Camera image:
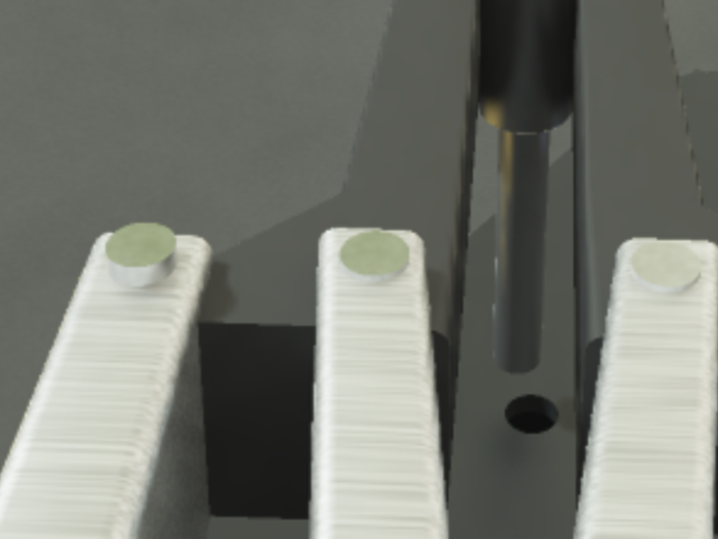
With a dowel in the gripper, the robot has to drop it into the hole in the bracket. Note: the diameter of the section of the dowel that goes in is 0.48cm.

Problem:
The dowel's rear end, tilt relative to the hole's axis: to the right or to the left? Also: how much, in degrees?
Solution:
0°

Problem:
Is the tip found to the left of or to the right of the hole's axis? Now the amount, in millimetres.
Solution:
2 mm left

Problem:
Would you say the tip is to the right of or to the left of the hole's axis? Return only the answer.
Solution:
Left

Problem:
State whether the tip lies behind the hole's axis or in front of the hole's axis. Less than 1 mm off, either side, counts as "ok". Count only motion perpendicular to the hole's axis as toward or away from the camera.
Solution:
Behind
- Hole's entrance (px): [531, 414]
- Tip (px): [516, 356]
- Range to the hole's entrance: 18.9 cm
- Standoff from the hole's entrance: 6 mm
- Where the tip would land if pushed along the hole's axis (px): [515, 400]
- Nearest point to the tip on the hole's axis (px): [533, 370]
